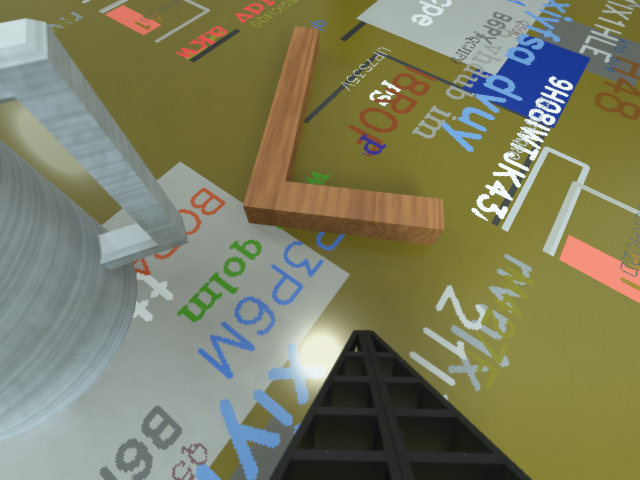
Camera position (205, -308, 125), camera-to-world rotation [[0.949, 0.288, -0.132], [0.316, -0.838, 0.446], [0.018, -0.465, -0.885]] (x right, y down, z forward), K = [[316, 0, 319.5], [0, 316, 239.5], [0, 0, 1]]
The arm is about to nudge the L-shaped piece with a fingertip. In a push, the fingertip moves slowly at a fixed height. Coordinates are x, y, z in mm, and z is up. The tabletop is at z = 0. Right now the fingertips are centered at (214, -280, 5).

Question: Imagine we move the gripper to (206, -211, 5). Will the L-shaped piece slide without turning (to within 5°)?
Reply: No

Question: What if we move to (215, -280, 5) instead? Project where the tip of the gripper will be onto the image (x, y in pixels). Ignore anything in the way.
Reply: (363, 336)

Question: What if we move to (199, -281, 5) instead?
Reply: (323, 324)
